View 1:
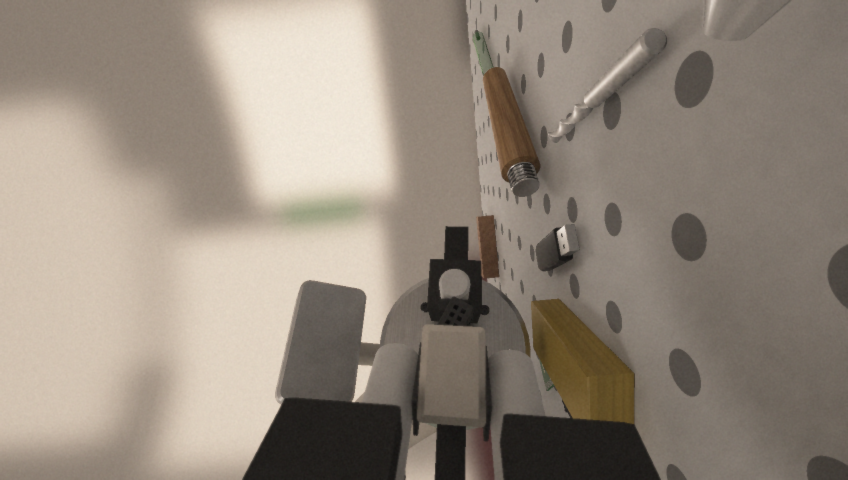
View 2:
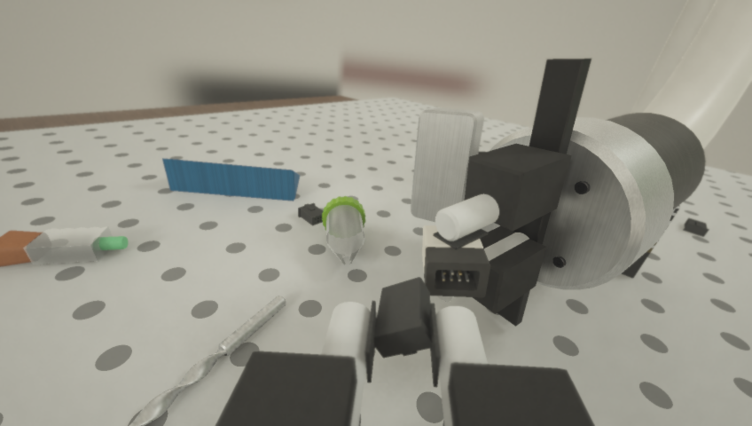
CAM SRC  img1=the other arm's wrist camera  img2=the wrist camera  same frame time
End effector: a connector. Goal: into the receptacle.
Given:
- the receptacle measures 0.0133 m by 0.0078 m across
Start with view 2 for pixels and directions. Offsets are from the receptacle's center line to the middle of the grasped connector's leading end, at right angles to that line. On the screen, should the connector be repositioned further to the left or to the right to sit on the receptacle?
It should be repositioned further to the right.
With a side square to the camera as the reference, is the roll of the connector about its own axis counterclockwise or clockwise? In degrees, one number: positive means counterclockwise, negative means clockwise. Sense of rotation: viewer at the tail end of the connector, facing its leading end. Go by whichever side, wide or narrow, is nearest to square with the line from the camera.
30
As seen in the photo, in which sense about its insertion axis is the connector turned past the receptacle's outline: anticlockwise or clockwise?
anticlockwise
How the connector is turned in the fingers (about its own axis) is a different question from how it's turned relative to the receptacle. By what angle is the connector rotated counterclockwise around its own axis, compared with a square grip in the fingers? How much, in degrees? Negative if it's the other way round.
27
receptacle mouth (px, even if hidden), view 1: (452, 376)
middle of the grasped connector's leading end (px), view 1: (453, 320)
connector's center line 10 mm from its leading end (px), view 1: (454, 324)
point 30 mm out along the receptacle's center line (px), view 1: (452, 379)
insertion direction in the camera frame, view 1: [-0.07, -0.40, -0.91]
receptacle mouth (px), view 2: (456, 280)
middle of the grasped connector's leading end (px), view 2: (405, 290)
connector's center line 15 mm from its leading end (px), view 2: (402, 332)
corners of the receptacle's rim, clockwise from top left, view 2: (435, 269), (480, 270), (477, 290), (434, 289)
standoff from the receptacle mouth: 5.6 mm
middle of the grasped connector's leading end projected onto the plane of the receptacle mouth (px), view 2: (405, 278)
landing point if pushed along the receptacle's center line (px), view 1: (453, 316)
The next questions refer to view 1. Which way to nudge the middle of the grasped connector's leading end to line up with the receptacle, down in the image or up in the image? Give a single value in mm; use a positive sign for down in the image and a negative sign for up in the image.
15.8
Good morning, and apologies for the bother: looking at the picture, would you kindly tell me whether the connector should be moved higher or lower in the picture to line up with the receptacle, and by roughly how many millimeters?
Lower, by 15.8 mm
